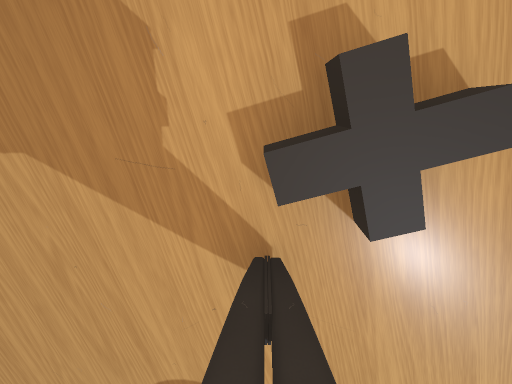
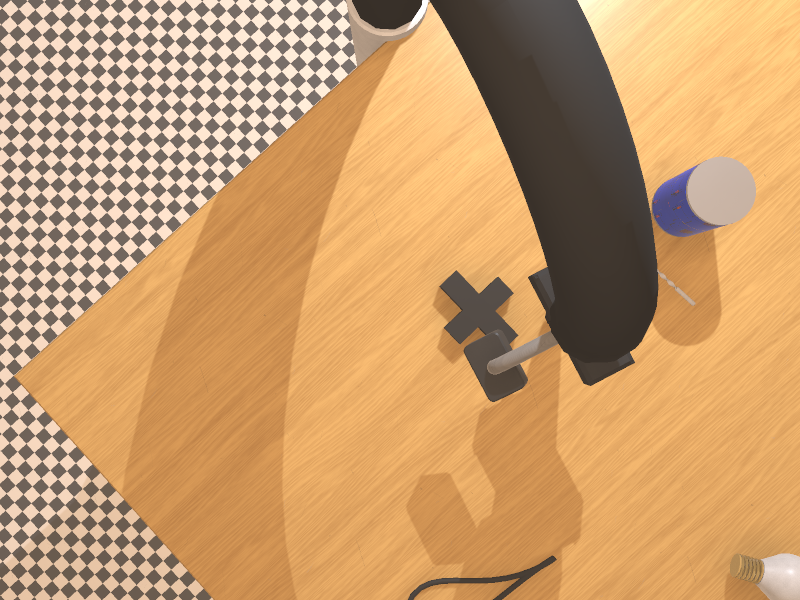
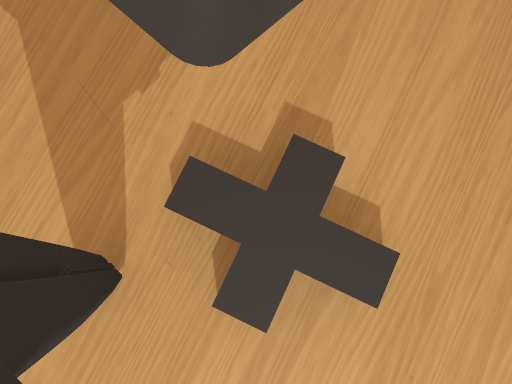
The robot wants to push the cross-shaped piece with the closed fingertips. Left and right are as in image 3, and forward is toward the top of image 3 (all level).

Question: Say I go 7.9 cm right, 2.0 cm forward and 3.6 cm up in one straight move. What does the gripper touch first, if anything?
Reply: Nothing
